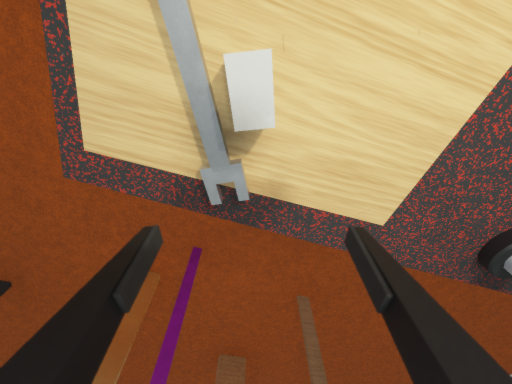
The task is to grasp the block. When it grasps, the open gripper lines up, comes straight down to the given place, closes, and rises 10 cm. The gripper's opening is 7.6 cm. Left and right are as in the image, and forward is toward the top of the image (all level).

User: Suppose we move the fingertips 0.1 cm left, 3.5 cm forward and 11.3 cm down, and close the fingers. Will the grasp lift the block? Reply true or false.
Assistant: false

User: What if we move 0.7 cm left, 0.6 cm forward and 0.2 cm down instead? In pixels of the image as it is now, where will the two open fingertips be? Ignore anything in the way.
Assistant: [143, 218] and [330, 219]

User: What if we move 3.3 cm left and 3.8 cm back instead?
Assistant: [112, 289] and [263, 289]
